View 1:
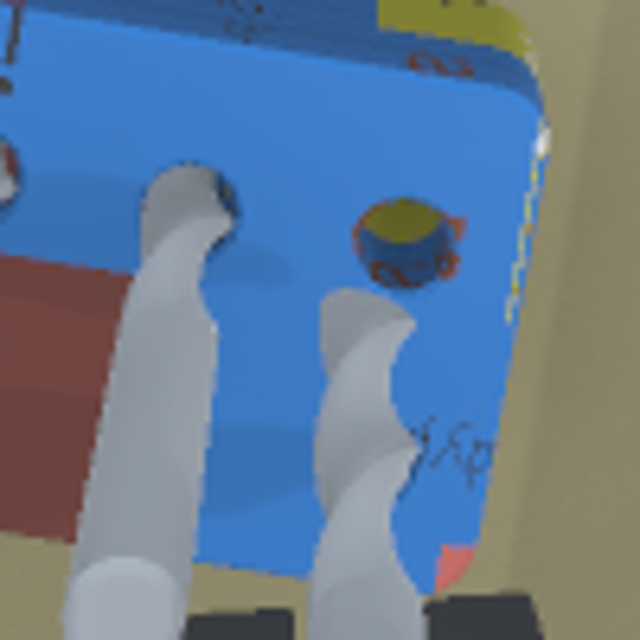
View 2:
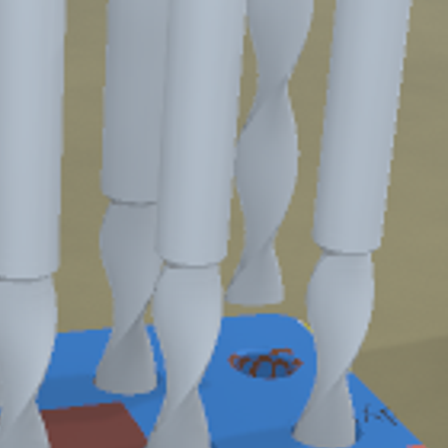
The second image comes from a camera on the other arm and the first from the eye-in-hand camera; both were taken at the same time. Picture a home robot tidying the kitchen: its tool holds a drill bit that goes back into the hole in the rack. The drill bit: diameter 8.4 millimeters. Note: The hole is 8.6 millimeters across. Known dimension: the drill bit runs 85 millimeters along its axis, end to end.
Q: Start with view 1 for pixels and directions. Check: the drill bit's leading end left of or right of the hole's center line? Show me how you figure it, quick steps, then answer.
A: Leading end at (367, 313), hole at (403, 248)
Gap along the axis ≈ 10.6 mm
Pushed straight in, it lands at (367, 259)
Its miss has a component of 36.6 px left
Scale that way ≈ 10.83 px/mm
Offset = 36.6 / 10.83 = 3.4 mm
So: left
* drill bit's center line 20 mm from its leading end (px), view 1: (366, 430)
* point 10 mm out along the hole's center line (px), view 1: (405, 298)
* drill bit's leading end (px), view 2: (253, 299)
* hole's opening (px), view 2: (264, 362)
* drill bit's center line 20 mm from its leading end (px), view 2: (266, 157)
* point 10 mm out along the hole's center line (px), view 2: (270, 296)
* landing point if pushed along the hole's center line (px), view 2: (247, 369)
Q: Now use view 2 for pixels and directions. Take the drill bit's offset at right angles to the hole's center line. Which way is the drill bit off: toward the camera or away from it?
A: Toward the camera, 2.7 mm.
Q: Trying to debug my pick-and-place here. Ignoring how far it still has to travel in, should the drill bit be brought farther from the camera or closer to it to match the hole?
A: Farther
